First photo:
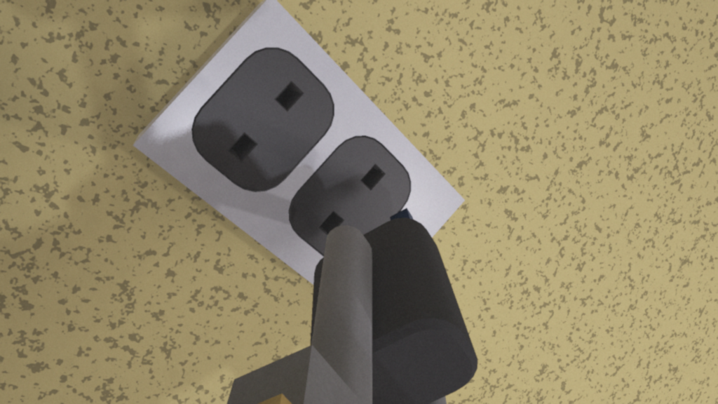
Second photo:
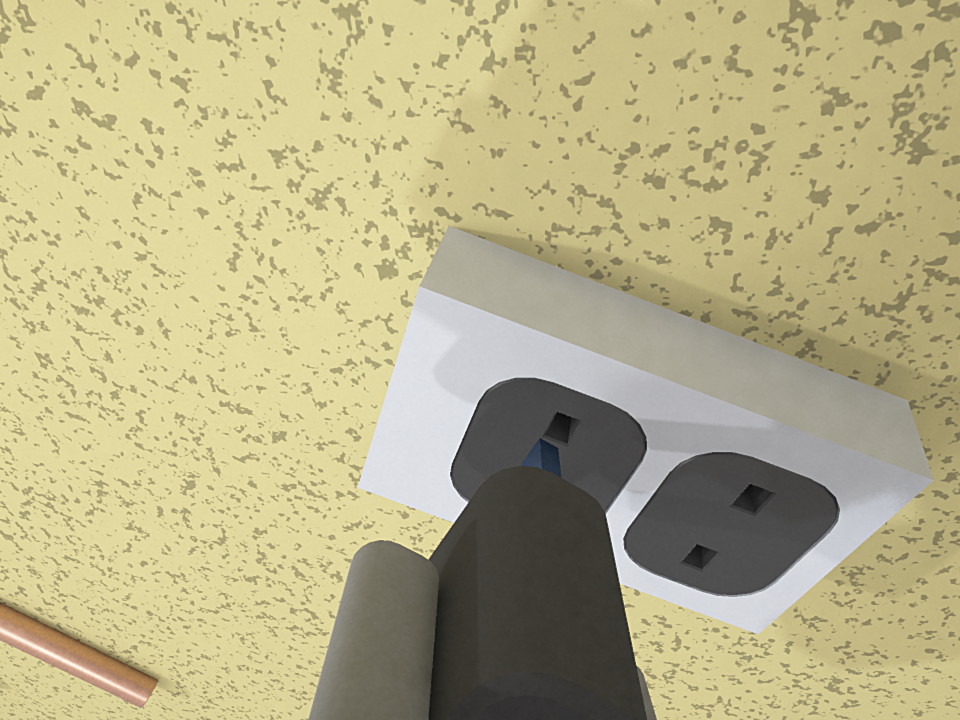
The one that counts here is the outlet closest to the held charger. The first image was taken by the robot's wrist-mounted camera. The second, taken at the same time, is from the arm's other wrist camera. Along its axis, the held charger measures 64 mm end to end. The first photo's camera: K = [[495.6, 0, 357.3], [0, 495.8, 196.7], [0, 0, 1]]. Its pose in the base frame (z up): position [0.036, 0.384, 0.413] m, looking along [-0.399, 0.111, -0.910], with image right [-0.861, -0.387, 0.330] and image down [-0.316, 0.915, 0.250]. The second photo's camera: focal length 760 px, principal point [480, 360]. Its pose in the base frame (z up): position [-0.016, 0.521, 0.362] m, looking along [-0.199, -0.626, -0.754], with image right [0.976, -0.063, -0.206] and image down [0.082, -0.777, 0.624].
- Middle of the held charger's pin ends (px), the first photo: [371, 231]
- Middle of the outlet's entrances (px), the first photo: [352, 200]
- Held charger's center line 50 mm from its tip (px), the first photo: [387, 338]
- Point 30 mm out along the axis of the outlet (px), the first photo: [384, 226]
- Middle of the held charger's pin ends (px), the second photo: [508, 497]
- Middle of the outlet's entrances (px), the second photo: [543, 463]
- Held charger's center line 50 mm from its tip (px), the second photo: [505, 710]
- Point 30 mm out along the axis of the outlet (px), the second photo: [518, 585]
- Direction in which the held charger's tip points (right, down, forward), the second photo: [0.04, -0.38, 0.93]
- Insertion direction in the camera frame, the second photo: [0.21, -0.62, 0.75]
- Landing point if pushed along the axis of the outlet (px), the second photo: [521, 441]
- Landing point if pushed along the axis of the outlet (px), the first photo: [356, 218]

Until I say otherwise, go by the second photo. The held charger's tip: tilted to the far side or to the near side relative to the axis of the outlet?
Far side

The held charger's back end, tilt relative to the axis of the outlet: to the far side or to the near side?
Near side

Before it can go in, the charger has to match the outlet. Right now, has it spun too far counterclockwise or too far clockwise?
clockwise

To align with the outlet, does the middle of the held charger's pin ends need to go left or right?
Right

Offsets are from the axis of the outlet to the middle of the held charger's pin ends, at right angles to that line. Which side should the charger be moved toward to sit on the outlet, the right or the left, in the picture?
right

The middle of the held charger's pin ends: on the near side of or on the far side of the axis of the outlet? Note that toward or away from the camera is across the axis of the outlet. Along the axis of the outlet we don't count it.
Near side

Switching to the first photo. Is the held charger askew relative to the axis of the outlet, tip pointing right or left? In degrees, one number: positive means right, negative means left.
16

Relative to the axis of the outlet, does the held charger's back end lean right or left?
Left
